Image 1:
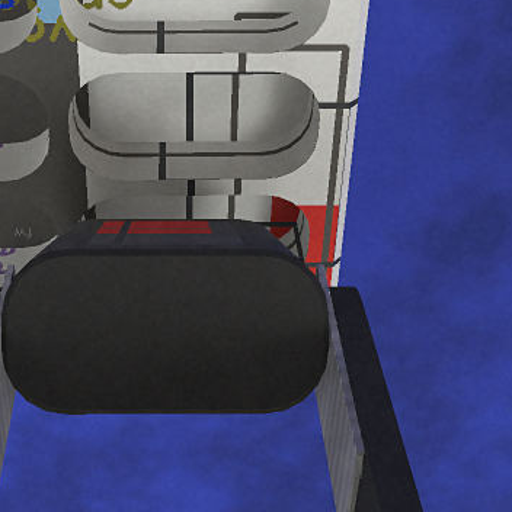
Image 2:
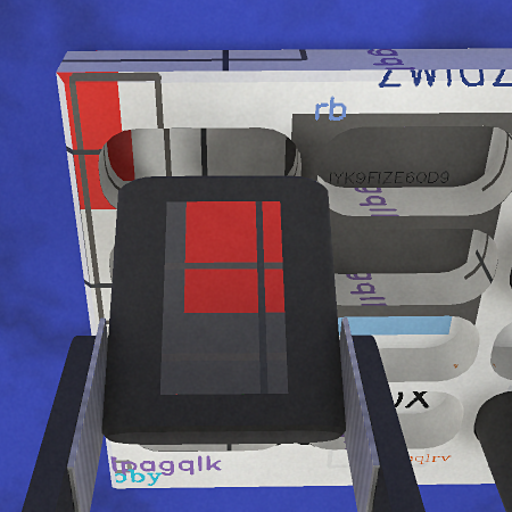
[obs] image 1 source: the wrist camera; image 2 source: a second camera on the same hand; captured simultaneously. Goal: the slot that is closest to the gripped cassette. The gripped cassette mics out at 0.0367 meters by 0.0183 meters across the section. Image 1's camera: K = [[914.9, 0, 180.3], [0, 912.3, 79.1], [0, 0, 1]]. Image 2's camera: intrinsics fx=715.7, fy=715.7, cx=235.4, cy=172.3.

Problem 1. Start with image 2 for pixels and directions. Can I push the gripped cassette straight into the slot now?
No. Swing the gripped cassette's rear end 33.6 degrees towards the camera, pivoting on its leading end. Shift the gripped cassette 4 mm left. Then push it straight in.
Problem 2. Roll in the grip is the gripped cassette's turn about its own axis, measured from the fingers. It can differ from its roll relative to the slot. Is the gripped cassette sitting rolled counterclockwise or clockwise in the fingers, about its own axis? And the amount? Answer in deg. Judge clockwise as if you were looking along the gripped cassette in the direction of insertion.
Clockwise, 0.1 degrees
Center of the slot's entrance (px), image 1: (193, 243)
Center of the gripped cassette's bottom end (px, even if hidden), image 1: (166, 277)
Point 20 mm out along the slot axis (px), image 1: (196, 333)
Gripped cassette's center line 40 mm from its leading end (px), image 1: (165, 331)
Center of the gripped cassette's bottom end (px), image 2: (223, 197)
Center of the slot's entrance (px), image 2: (200, 174)
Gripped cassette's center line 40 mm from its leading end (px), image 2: (224, 436)
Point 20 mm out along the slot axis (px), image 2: (196, 236)
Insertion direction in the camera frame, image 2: [-0.01, -0.50, 0.87]
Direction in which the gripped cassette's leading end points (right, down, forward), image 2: [-0.01, -0.90, 0.45]
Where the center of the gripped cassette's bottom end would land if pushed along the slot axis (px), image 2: (223, 174)
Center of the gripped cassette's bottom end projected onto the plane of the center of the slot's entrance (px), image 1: (166, 243)
